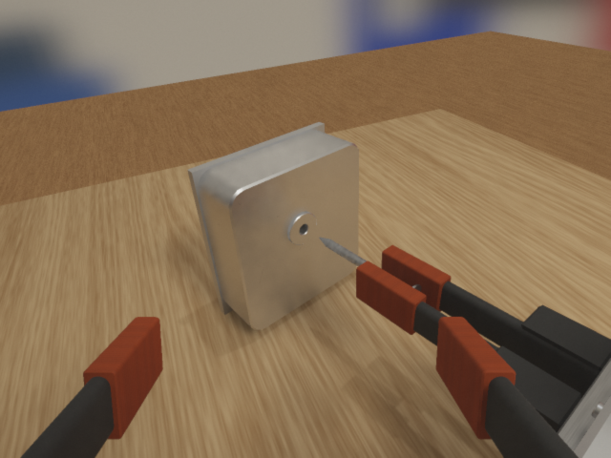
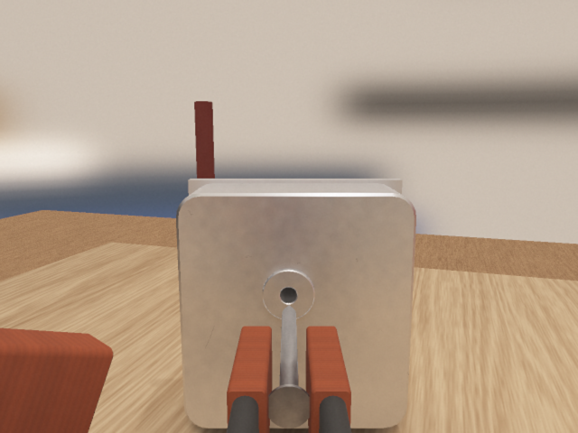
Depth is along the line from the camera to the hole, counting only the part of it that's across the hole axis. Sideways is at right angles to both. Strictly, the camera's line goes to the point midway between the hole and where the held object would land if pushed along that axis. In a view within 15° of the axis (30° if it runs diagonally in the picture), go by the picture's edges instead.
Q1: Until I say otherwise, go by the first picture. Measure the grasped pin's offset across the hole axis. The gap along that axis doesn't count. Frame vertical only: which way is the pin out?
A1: Toward the top
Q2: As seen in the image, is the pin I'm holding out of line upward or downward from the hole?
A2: upward
